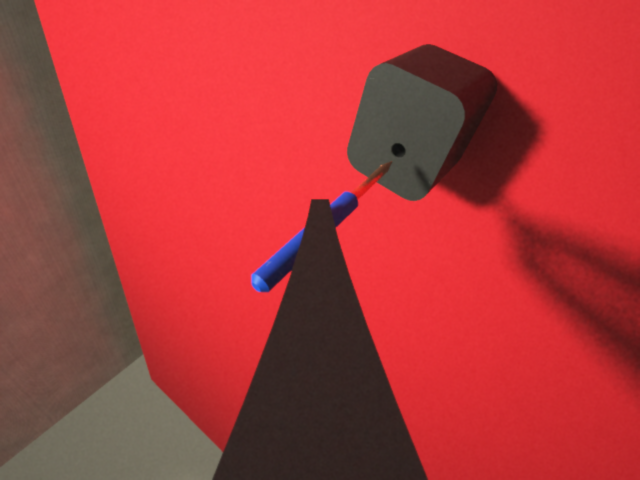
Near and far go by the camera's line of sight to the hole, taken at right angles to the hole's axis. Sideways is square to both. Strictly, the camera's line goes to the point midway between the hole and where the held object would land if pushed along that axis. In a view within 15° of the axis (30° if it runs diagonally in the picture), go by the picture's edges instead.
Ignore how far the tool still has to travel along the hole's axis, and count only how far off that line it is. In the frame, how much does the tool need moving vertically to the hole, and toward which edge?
2.0 mm, toward the top edge

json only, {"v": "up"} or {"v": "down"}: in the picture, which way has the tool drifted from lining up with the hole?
{"v": "down"}

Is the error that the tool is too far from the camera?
No

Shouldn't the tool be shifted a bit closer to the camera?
No

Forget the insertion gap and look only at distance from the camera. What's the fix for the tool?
Move it away from the camera.

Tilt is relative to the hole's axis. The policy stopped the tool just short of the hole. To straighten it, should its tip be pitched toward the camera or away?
Its tip should be pitched away from the camera.

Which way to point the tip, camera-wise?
Away from the camera.

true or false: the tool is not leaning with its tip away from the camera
true

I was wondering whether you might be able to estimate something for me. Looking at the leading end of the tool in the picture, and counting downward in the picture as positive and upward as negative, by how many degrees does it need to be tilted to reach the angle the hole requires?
+3°

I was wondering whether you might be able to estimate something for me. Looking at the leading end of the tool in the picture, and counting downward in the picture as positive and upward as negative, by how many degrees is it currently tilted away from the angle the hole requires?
-3°

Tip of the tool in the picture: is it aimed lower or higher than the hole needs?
higher
